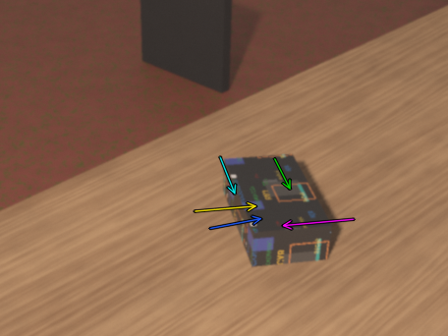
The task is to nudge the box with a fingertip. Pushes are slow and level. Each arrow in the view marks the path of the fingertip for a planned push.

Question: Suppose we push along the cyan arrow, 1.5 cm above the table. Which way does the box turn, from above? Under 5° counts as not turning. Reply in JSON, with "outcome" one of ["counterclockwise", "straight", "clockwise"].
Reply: {"outcome": "counterclockwise"}
